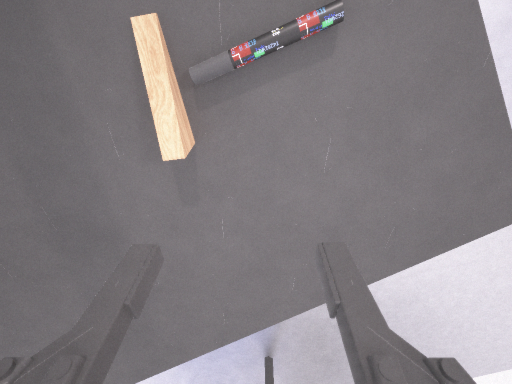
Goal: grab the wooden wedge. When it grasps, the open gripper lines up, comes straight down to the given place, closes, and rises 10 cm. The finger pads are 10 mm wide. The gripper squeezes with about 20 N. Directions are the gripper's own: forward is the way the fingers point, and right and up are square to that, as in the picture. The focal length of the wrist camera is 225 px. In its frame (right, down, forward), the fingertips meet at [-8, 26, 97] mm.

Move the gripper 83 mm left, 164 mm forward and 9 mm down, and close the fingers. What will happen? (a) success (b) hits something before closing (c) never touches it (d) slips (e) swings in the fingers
a

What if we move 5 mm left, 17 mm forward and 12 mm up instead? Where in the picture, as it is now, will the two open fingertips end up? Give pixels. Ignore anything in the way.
[158, 206] and [300, 204]

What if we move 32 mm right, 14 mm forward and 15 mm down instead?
[239, 250] and [368, 249]

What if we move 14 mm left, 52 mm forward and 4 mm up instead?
[168, 183] and [275, 182]

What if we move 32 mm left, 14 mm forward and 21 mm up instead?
[89, 194] and [240, 192]

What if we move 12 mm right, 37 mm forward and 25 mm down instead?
[212, 234] and [317, 233]

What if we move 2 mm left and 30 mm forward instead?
[177, 209] and [299, 208]

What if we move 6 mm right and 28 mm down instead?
[188, 291] and [321, 290]

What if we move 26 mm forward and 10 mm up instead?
[175, 199] and [306, 197]
